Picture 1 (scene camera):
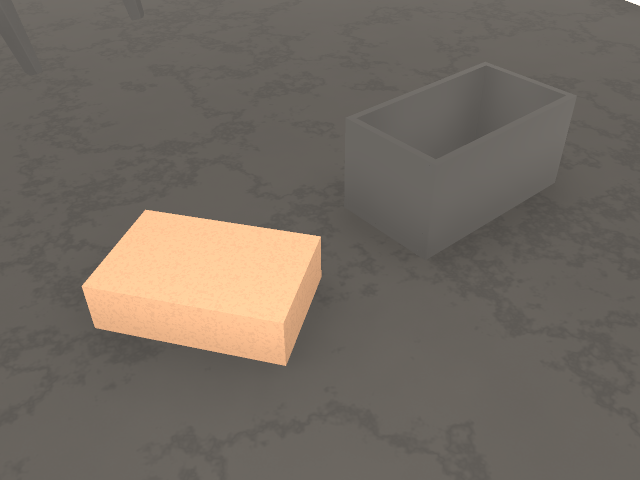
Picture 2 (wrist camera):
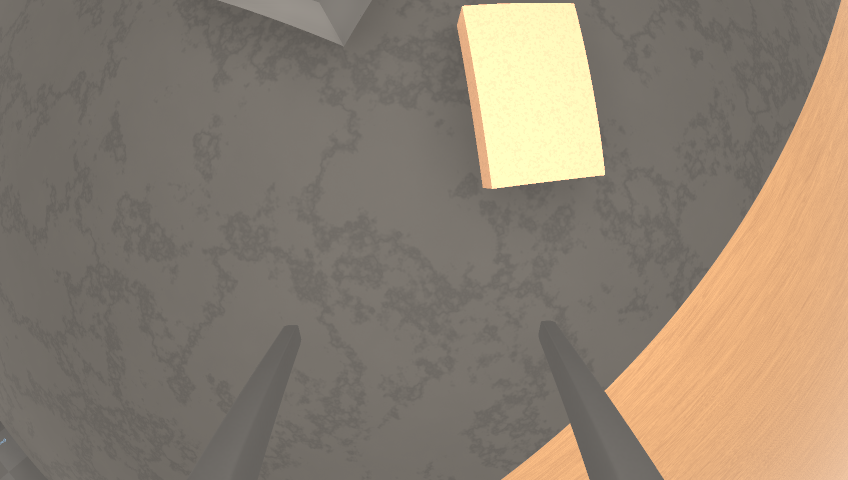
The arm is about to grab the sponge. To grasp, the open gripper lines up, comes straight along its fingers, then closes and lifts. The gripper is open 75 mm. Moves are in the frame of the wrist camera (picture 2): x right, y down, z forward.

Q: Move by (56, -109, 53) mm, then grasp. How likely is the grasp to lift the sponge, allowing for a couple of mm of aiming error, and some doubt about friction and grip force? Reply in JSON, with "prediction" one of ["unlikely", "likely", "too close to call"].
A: {"prediction": "too close to call"}

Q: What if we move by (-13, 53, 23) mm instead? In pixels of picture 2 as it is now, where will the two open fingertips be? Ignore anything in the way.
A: (297, 440) and (482, 442)

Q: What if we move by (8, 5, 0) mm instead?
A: (325, 350) and (562, 343)
